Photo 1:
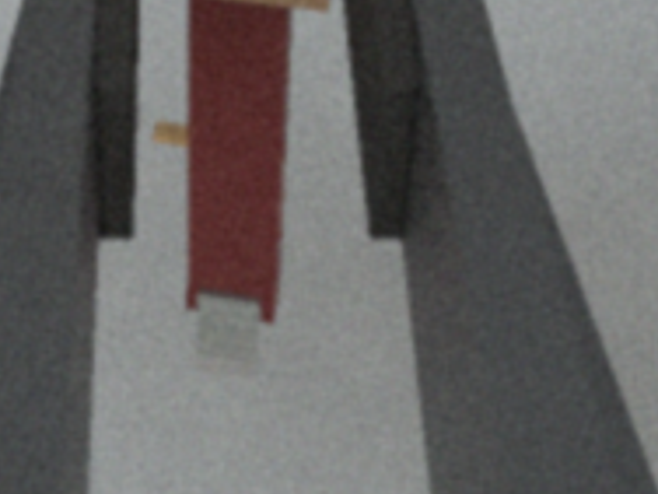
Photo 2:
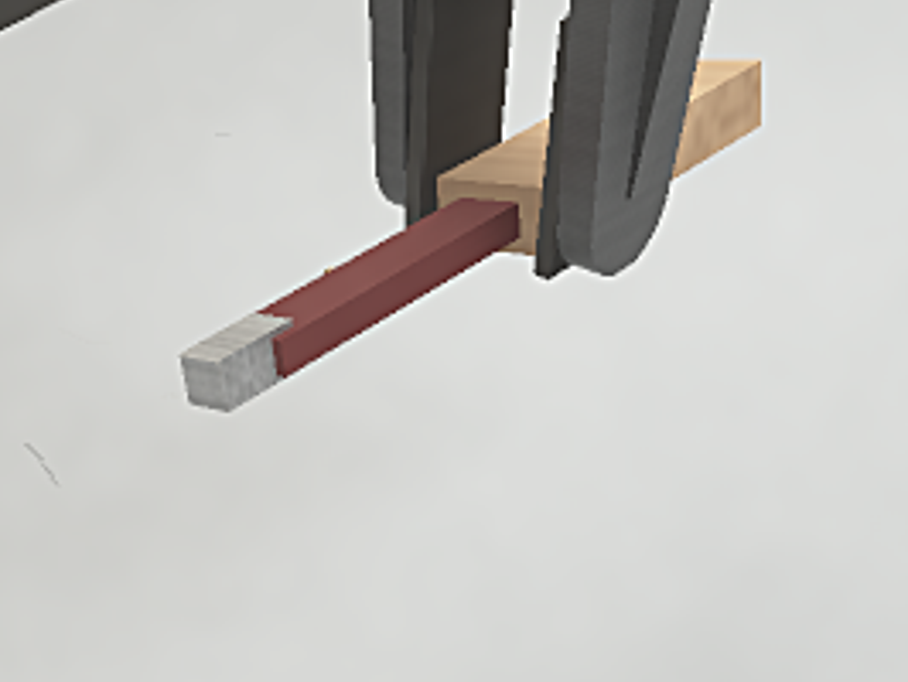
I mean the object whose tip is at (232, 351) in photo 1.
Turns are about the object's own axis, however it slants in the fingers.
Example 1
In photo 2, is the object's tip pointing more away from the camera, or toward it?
toward
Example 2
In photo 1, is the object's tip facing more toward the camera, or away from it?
away
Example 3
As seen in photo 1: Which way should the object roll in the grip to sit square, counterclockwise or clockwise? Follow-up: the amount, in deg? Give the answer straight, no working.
counterclockwise, 11°
